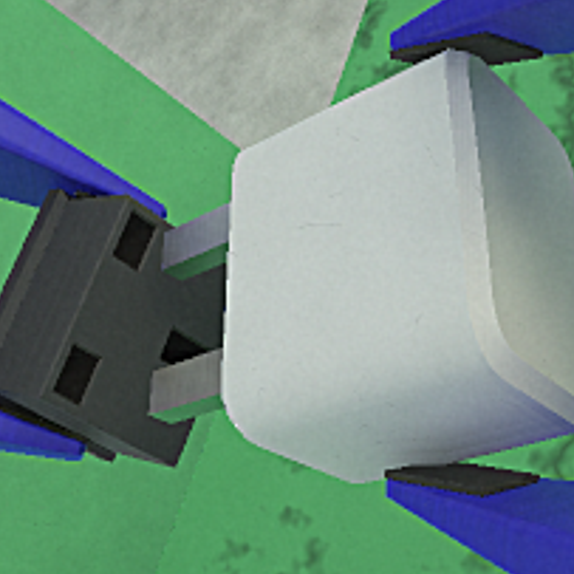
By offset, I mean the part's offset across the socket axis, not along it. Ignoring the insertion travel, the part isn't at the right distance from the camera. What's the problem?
It's too far from the camera.
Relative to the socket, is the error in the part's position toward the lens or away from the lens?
Away from the lens
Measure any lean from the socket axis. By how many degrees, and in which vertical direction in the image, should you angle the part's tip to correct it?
18.5° up
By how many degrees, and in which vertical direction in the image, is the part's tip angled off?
18.5° down
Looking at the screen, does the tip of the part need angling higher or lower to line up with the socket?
Higher
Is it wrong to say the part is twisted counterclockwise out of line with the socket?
No
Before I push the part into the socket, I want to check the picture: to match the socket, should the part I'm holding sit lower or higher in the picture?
higher
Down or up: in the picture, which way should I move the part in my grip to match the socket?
up
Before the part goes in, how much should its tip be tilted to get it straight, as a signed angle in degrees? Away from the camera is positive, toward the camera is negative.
+7.4°
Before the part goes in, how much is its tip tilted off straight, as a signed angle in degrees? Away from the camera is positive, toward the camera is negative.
-7.4°
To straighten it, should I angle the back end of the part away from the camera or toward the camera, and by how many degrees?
Toward the camera, 7.4 degrees
